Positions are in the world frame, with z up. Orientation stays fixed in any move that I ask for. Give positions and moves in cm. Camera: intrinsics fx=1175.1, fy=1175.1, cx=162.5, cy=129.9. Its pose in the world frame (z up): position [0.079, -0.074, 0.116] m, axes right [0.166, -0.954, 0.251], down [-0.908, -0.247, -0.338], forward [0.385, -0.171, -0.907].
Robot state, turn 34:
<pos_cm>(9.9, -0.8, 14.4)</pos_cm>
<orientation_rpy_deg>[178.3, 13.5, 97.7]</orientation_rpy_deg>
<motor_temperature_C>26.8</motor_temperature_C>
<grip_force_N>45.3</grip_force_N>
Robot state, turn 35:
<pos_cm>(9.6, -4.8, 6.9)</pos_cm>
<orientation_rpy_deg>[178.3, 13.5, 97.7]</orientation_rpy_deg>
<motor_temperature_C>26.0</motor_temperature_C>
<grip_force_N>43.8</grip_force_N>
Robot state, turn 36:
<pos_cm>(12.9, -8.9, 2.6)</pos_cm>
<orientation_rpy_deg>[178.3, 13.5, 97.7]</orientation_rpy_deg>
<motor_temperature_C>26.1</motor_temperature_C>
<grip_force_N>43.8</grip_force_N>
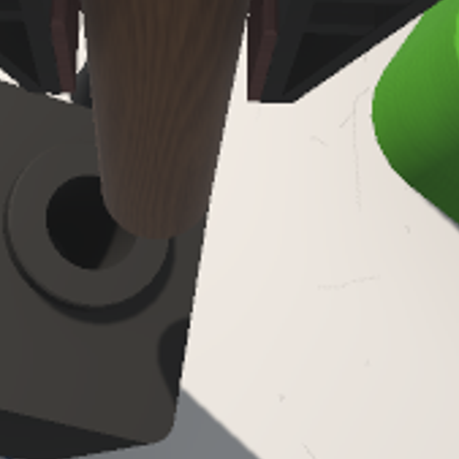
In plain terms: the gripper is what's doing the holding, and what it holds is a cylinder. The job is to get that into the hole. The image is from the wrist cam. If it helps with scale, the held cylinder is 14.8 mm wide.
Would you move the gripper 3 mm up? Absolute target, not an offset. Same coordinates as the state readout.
(12.9, -8.9, 2.9)

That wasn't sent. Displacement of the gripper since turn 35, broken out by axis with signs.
(3.3, -4.1, -4.3)

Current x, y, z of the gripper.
(12.9, -8.9, 2.6)

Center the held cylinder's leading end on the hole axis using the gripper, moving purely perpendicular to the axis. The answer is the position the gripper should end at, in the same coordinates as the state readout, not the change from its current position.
(13.0, -8.9, 2.6)
